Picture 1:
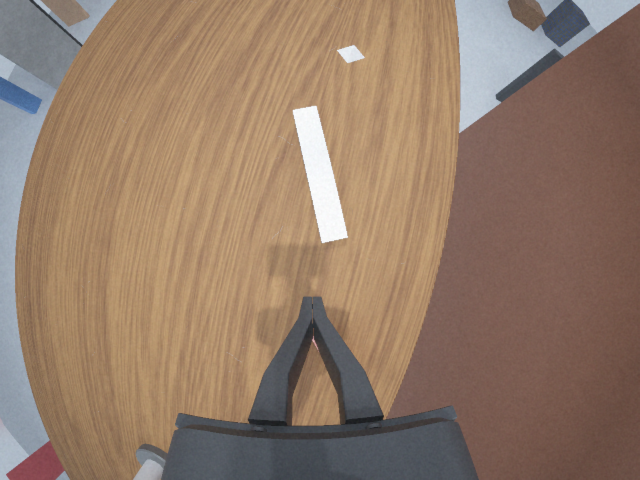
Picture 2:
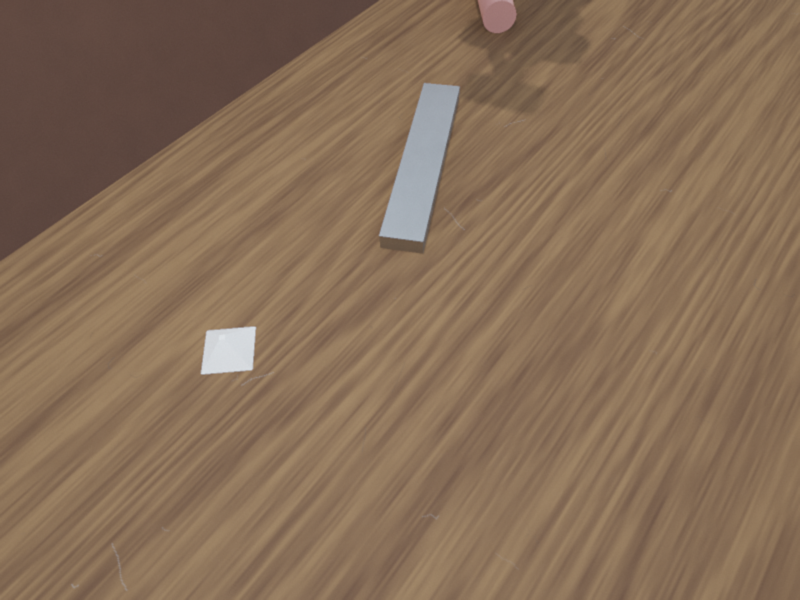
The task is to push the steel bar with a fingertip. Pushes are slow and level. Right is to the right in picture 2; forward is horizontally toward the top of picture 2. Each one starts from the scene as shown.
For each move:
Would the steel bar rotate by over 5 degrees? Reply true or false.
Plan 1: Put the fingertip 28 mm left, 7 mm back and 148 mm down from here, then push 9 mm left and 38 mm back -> false
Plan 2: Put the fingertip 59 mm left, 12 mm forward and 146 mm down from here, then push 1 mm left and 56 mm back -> false
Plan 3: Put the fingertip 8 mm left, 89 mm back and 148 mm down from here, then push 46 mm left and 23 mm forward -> true
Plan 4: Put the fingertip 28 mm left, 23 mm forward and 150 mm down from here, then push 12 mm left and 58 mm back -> false
